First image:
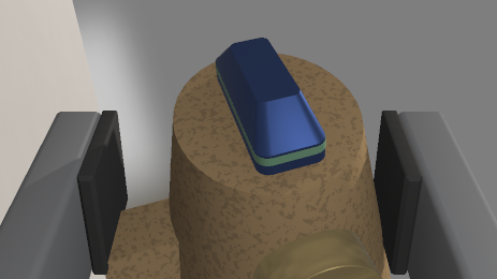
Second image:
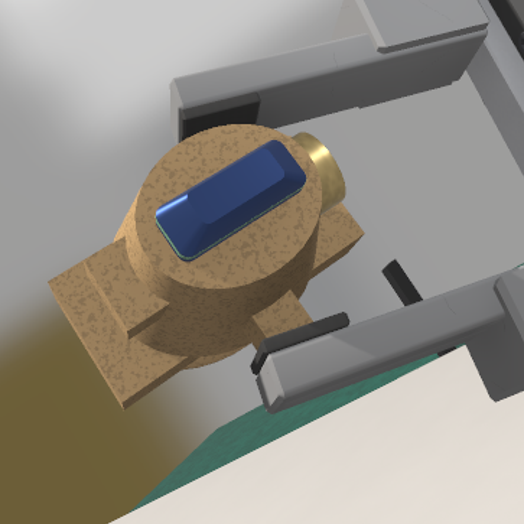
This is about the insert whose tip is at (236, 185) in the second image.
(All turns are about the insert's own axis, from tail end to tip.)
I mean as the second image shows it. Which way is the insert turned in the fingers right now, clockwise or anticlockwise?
Anticlockwise
